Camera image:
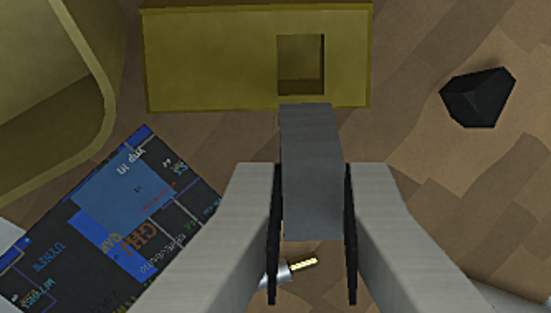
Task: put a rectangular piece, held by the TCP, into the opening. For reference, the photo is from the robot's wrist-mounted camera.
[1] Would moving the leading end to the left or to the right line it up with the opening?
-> right
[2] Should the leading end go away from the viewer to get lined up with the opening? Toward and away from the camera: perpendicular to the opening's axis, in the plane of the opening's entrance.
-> no
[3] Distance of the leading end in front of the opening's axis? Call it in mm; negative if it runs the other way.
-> -5.0
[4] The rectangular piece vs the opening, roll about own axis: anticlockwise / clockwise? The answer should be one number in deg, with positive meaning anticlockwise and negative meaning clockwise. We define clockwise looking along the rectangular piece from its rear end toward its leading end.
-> 0
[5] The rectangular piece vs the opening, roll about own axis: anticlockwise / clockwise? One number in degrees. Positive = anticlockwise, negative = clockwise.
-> 0
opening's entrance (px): (300, 65)
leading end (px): (305, 136)
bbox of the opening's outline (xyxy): [276, 33, 324, 95]
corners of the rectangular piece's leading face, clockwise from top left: (278, 103), (330, 102), (330, 168), (280, 169)
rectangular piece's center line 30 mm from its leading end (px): (313, 199)
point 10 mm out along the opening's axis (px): (302, 76)
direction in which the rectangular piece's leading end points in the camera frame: [-0.06, -0.42, 0.91]
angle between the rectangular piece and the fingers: 4°
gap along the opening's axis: 37.6 mm
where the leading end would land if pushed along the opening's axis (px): (298, 82)
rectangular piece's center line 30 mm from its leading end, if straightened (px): (313, 199)
